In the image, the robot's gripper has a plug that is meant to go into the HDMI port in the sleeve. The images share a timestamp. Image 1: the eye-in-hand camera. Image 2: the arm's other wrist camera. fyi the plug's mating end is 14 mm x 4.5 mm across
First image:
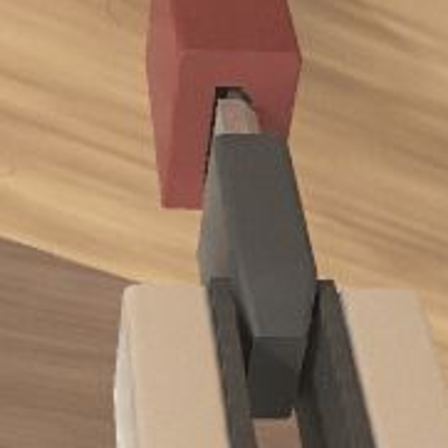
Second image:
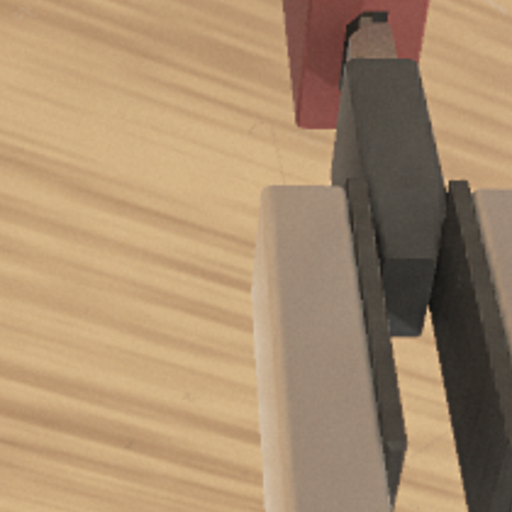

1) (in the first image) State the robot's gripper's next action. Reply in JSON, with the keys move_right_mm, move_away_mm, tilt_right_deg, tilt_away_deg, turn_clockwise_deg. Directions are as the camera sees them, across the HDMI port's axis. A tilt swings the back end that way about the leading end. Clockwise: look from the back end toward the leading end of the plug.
{"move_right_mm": 0.0, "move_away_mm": 0.0, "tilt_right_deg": 0, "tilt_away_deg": 0, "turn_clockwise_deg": 0}

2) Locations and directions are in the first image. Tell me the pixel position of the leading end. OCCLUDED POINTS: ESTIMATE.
(231, 146)

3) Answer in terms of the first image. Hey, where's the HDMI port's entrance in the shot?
(229, 136)

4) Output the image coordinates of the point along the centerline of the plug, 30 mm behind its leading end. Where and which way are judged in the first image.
(264, 334)

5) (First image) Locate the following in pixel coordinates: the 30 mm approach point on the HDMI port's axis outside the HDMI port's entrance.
(262, 320)

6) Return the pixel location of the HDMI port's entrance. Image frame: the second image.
(361, 58)

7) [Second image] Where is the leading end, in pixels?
(363, 68)

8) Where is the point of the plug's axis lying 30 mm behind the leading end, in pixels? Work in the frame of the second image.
(396, 255)

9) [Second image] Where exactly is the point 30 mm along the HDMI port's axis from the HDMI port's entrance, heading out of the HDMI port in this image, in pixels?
(393, 240)

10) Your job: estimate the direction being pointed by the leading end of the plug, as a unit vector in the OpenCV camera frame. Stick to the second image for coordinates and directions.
[-0.01, -0.62, 0.79]

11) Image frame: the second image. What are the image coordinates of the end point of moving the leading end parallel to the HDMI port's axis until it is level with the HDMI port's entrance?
(362, 58)

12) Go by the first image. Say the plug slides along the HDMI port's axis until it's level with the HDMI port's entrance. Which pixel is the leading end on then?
(229, 136)

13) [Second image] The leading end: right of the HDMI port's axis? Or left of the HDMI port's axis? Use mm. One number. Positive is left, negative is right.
0
